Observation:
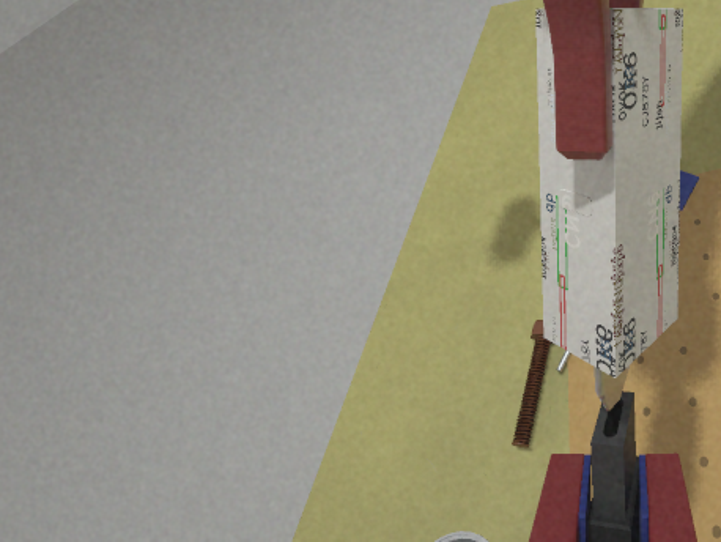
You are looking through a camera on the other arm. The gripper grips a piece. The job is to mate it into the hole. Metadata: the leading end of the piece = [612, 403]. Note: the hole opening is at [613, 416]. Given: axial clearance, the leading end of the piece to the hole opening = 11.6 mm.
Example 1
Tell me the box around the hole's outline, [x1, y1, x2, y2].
[603, 397, 623, 436]

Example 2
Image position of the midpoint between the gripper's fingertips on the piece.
[606, 136]

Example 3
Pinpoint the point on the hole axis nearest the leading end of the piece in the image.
[612, 374]

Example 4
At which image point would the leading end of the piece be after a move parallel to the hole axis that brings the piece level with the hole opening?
[614, 448]

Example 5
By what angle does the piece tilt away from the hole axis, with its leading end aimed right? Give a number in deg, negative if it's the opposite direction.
-2

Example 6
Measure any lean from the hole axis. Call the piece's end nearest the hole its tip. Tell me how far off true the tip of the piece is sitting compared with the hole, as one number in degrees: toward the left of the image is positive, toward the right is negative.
2°

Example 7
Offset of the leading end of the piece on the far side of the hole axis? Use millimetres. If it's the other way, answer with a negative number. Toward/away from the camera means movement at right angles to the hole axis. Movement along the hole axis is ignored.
-9.2

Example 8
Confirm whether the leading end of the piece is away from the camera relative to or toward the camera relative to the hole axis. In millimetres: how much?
toward, 9.2 mm

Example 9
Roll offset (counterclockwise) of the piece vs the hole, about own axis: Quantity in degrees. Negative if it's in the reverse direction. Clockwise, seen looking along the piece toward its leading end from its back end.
-27

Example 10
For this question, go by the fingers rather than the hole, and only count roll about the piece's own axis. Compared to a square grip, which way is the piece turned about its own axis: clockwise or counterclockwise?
clockwise
